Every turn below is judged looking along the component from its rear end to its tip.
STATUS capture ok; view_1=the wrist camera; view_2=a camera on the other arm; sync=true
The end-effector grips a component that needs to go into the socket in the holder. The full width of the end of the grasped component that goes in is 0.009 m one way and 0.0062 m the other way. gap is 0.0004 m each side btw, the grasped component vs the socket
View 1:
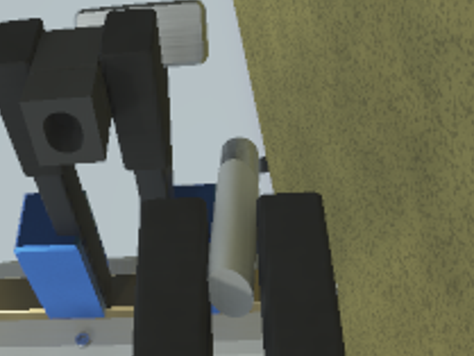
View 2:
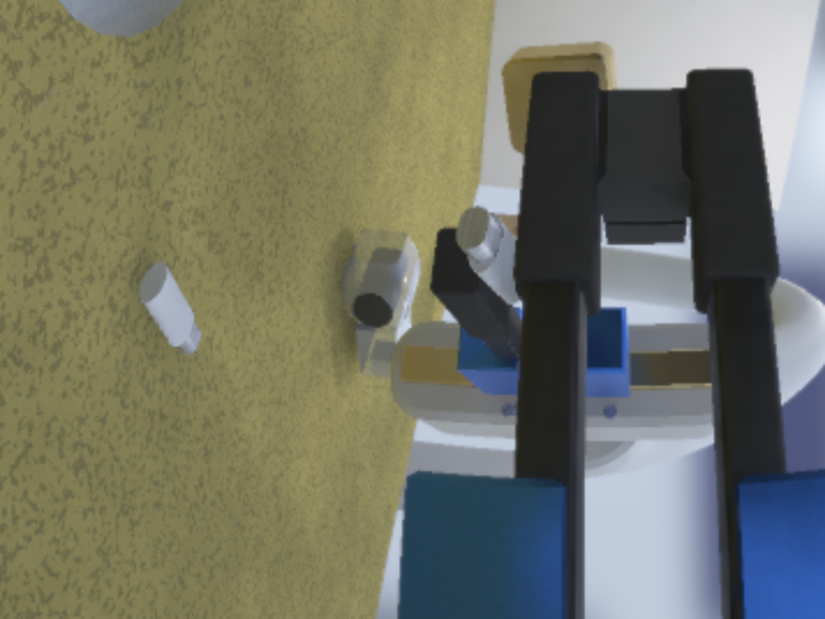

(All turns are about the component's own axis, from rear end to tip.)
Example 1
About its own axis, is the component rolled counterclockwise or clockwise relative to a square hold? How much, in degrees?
Counterclockwise, 8°

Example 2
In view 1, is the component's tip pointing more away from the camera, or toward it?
Away
